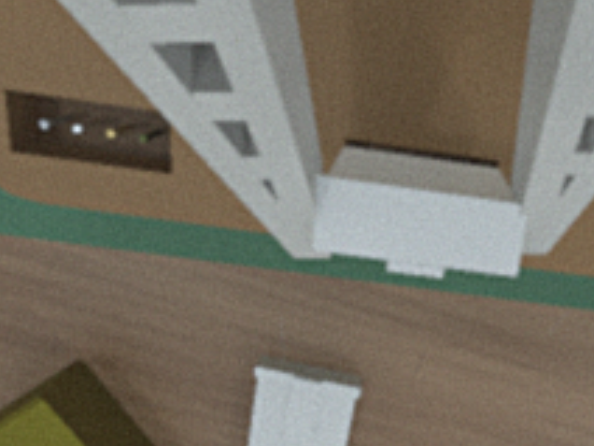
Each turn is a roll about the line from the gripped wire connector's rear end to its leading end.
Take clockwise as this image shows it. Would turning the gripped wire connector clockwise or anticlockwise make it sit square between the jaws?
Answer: Anticlockwise
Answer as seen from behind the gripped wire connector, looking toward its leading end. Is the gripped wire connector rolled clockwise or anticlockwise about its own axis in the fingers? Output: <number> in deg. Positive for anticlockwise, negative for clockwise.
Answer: -8
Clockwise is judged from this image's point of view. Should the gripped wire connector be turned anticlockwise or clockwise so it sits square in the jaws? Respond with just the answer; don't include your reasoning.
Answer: Anticlockwise
